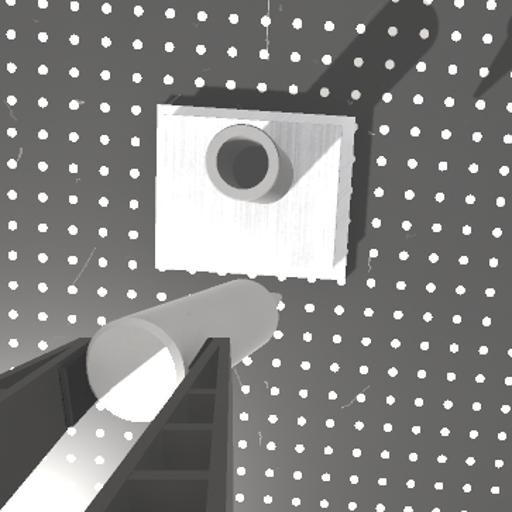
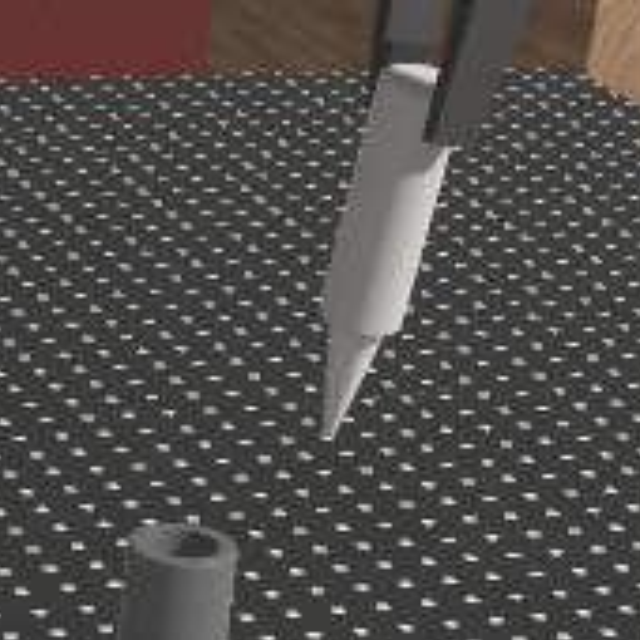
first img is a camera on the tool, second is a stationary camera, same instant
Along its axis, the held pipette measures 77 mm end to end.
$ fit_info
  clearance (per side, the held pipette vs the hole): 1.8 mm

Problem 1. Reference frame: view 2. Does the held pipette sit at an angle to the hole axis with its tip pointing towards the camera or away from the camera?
away

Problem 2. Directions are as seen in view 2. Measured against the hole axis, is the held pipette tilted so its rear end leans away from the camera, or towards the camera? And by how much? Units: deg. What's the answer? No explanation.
towards, 8 deg

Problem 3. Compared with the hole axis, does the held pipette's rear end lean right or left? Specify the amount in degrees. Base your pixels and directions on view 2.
right, 6 deg

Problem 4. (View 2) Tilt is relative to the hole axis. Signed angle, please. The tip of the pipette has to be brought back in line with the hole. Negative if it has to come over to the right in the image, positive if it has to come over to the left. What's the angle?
-6°

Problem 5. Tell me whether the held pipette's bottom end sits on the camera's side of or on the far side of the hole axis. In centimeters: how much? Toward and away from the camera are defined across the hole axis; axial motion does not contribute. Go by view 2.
far side, 2.89 cm

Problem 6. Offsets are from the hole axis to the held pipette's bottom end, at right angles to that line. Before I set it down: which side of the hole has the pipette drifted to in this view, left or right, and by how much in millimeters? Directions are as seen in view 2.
Right, 26.0 millimeters

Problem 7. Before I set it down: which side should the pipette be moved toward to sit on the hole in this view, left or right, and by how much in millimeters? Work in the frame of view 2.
Left, 26.0 millimeters

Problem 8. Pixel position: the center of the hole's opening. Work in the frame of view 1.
[242, 162]

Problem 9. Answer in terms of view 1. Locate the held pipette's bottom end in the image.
[277, 297]

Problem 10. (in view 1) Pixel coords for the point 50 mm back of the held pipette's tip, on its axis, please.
[203, 335]

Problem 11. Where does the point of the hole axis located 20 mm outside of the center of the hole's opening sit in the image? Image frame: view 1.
[229, 155]

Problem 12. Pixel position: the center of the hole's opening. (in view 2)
[182, 543]

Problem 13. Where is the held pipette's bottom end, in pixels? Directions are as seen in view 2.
[328, 434]

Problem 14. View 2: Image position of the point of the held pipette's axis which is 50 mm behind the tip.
[388, 210]

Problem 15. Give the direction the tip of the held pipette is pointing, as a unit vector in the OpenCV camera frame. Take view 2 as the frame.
[-0.16, 0.78, 0.60]

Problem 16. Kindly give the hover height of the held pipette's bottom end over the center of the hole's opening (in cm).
1.52 cm

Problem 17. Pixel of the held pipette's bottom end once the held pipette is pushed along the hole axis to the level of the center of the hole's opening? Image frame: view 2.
[318, 505]

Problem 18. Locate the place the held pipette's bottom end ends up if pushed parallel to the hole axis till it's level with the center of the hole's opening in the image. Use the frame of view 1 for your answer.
[283, 290]
